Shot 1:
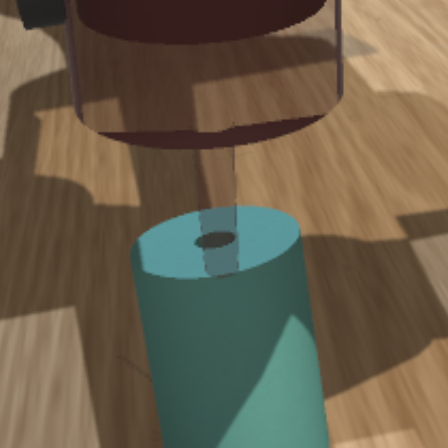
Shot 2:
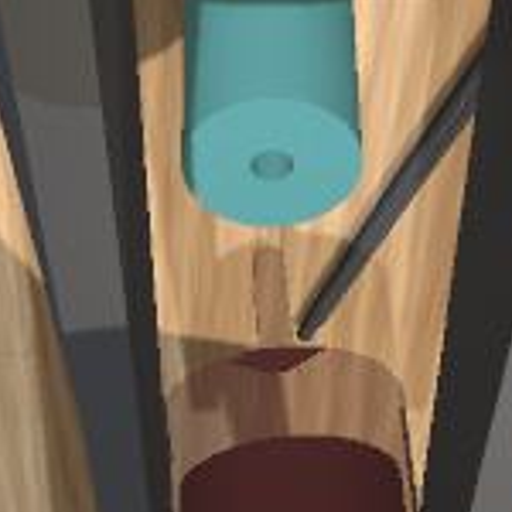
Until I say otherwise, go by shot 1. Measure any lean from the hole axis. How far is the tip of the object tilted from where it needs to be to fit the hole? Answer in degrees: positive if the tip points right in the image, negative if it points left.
-4°

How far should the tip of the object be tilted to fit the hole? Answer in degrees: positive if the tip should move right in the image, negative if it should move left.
+4°

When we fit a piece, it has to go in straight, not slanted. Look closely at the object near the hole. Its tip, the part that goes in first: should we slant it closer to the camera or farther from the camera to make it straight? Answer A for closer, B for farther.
A

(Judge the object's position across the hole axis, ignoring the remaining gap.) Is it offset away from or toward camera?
Toward

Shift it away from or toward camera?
Away

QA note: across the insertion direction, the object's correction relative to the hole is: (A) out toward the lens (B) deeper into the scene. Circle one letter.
B
